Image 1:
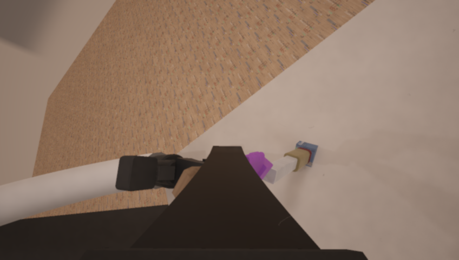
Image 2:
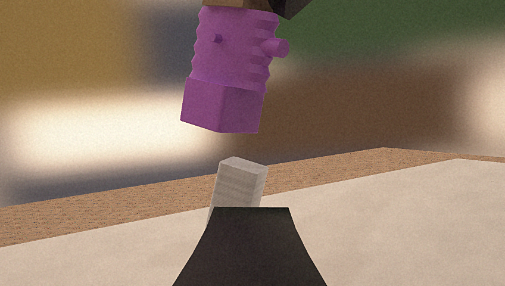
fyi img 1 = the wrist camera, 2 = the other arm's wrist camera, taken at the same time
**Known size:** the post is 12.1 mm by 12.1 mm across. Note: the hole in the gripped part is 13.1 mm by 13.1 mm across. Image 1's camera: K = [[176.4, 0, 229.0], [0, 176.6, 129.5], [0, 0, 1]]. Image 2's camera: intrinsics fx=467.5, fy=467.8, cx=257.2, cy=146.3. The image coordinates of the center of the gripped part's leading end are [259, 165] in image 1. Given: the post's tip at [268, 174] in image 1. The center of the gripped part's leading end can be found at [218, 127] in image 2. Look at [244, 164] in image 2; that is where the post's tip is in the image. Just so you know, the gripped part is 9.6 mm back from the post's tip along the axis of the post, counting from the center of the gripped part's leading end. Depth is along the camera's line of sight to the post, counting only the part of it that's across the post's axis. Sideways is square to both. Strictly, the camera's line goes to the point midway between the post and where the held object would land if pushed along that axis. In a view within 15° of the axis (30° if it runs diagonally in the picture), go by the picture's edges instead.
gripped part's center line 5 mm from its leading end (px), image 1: [256, 166]
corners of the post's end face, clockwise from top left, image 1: [263, 165], [276, 170], [273, 184], [260, 178]
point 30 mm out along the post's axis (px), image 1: [249, 185]
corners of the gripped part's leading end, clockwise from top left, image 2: [177, 120], [219, 122], [259, 133], [217, 132]
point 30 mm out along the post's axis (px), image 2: [268, 64]
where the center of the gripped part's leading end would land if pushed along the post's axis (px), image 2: [212, 158]
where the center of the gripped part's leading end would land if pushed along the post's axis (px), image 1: [265, 163]
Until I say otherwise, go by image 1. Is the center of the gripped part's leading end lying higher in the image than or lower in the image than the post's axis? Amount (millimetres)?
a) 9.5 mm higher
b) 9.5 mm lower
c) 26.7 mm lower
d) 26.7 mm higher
a
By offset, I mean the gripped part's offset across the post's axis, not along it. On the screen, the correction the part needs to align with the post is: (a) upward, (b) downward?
(b) downward
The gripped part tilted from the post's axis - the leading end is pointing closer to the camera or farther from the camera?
farther
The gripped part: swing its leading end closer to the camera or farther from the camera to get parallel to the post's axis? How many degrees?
4° closer
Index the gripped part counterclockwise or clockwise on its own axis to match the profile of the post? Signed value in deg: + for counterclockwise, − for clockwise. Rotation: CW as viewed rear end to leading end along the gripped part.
23
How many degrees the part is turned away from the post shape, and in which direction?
23° clockwise
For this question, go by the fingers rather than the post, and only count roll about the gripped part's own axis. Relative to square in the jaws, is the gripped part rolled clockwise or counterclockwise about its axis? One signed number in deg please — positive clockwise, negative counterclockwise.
23
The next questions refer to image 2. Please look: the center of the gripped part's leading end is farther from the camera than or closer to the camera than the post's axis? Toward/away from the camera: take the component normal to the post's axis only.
closer
